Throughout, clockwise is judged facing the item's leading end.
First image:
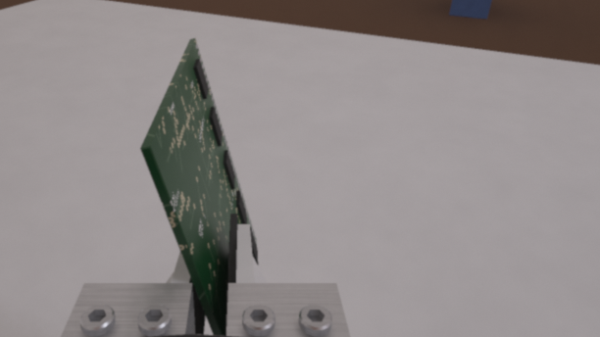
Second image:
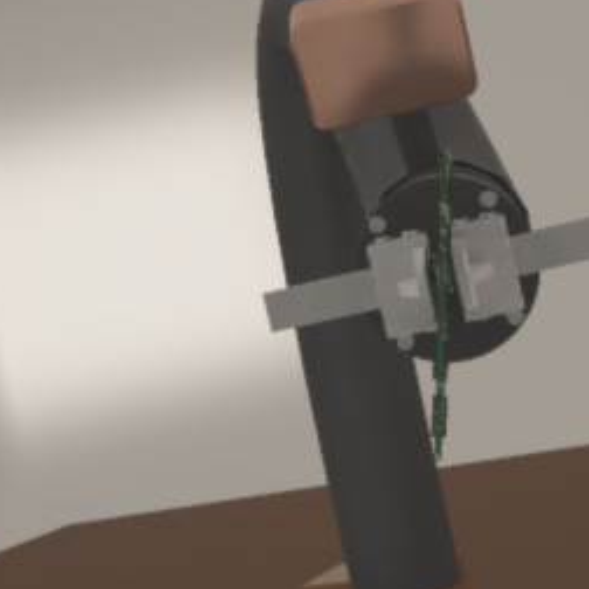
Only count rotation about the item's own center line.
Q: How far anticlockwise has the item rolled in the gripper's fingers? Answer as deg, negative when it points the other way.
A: -14.5
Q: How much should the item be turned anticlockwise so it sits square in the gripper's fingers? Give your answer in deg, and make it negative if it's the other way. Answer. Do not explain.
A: +14.5
